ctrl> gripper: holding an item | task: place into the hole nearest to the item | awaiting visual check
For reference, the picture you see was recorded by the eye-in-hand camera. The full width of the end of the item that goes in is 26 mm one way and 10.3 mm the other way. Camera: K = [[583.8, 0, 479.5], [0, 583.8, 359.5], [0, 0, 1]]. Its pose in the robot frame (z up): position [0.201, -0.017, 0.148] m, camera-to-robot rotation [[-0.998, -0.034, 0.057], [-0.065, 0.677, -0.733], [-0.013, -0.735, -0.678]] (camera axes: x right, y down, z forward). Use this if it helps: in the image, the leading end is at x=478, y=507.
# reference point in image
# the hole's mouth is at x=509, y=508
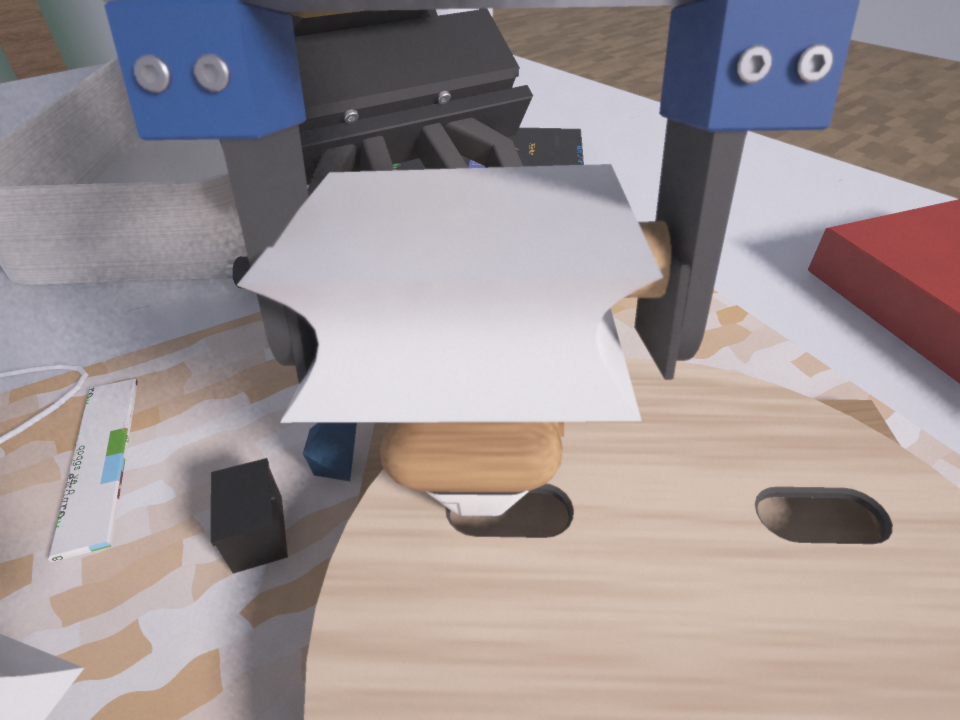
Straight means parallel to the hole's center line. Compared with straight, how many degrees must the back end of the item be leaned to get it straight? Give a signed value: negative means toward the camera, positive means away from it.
-8°
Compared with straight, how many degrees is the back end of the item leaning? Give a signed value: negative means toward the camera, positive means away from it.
+8°
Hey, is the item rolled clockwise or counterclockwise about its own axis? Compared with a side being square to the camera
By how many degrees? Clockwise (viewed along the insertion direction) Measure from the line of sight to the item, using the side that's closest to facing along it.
6° clockwise
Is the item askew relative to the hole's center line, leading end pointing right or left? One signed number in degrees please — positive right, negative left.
2
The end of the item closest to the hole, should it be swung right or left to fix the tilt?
It should be swung left.
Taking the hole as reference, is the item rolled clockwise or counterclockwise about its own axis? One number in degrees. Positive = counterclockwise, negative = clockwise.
-1
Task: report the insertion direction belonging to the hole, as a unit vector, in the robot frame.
[0.00, 0.00, -1.00]
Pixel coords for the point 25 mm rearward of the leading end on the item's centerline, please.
x=473, y=430
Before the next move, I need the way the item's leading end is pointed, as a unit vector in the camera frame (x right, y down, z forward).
[0.05, 0.82, 0.57]
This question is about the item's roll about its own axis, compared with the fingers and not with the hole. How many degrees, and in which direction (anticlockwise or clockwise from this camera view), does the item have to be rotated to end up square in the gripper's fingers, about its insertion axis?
3°, anticlockwise
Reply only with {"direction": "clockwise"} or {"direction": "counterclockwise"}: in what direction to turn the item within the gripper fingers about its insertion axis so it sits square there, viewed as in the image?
{"direction": "counterclockwise"}
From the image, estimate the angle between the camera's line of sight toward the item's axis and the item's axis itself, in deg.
41
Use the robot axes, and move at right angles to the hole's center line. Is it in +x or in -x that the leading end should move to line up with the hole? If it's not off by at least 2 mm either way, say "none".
-x
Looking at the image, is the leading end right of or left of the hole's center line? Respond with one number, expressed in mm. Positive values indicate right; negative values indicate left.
-7.4
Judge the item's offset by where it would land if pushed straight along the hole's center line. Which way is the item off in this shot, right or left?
It's off to the left.
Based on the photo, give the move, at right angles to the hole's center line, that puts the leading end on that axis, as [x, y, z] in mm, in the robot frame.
[-7.4, -0.4, 0.0]
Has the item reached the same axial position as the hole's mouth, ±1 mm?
yes
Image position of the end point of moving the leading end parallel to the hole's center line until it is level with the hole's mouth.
x=479, y=508
